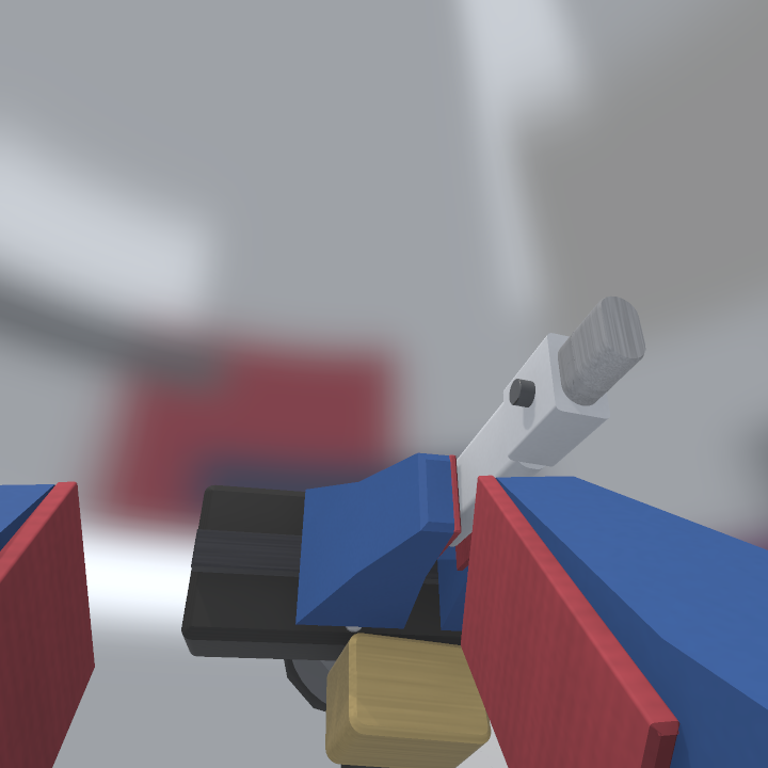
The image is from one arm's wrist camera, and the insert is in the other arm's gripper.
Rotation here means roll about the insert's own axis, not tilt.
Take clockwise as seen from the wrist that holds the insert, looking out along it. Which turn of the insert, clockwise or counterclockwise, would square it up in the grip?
Clockwise

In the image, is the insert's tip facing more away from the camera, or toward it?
Toward

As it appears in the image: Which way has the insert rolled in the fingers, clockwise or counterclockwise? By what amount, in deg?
Clockwise, 3°

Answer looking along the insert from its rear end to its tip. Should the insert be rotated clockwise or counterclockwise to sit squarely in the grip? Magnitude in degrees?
Clockwise, 3°
